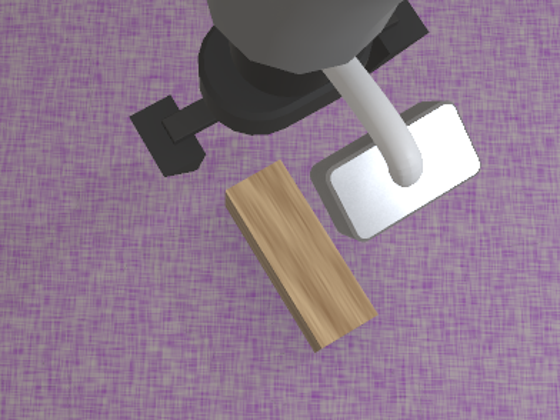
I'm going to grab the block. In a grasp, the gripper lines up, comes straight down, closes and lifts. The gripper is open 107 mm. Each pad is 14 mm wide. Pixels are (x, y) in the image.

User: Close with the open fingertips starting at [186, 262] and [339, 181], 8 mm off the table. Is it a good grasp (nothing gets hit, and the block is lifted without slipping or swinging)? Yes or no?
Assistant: Yes
